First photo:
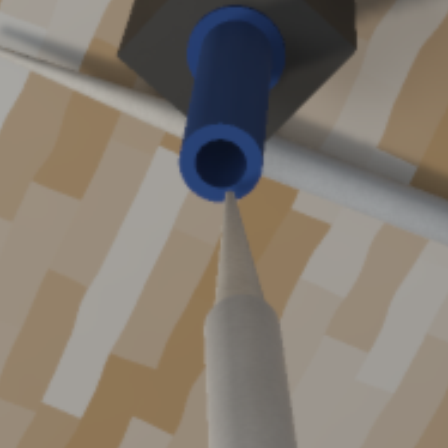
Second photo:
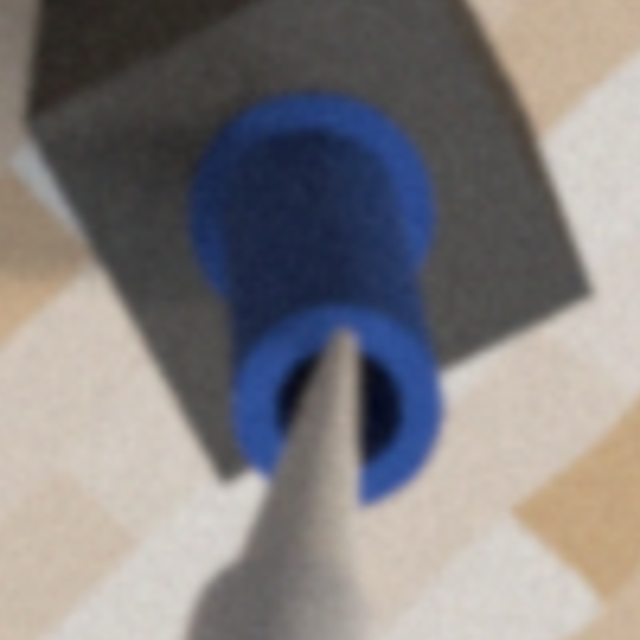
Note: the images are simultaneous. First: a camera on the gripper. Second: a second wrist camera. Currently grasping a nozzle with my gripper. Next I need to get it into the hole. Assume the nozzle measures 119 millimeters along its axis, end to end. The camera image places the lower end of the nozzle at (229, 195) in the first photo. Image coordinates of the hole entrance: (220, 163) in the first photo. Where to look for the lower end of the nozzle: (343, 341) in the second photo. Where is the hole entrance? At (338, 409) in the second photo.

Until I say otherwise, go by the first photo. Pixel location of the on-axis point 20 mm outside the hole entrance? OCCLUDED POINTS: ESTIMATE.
(212, 225)
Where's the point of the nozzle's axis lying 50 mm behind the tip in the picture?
(244, 350)
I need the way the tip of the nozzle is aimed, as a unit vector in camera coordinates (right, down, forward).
[-0.08, -0.43, 0.90]
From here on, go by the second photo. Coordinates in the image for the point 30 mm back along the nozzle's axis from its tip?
(305, 531)
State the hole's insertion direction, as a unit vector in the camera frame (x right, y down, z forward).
[0.00, -0.25, 0.97]
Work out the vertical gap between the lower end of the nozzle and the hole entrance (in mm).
1 mm
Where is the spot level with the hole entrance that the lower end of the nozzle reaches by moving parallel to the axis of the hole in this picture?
(342, 334)
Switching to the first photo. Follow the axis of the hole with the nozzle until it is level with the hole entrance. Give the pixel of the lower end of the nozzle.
(230, 191)
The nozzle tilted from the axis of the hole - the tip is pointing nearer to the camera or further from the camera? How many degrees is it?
Further, 4.3°
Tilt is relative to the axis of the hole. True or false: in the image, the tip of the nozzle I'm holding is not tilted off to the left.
False
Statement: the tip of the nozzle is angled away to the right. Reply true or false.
false
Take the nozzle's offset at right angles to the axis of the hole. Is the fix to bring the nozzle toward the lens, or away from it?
Toward the lens, 4 mm.
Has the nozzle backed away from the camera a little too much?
Yes
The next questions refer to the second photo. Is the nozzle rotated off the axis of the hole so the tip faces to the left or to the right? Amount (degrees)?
Right, 5.7°
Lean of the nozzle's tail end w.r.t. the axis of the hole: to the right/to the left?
Left
